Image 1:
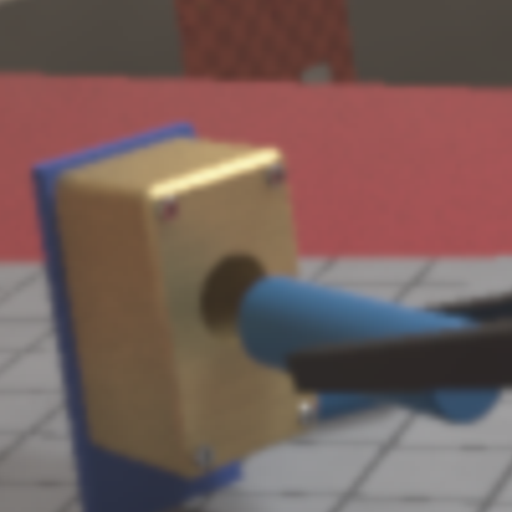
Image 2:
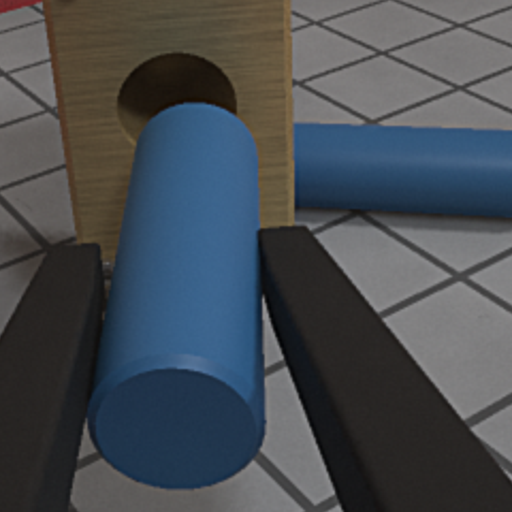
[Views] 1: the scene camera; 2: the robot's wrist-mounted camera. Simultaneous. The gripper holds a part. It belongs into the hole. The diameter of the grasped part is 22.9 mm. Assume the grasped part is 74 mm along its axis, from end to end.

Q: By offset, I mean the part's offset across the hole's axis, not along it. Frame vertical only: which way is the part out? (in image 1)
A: Toward the bottom
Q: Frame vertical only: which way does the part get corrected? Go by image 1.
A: Toward the top
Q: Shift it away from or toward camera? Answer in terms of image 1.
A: Toward
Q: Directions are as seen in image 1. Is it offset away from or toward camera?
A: Away
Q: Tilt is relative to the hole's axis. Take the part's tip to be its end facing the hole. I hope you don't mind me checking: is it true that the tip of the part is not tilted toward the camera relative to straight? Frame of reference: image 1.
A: Yes
